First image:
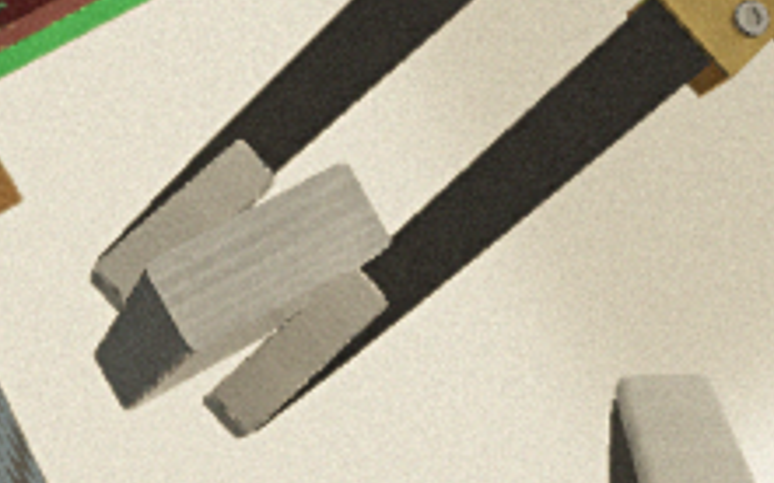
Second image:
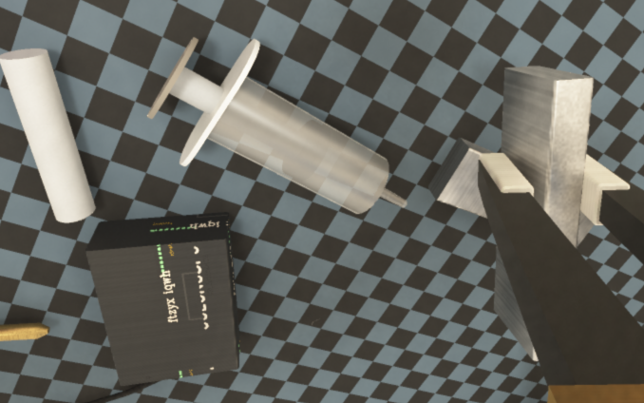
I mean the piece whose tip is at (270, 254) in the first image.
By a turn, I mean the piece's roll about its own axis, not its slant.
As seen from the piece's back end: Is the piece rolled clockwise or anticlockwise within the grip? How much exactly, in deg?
Anticlockwise, 13°
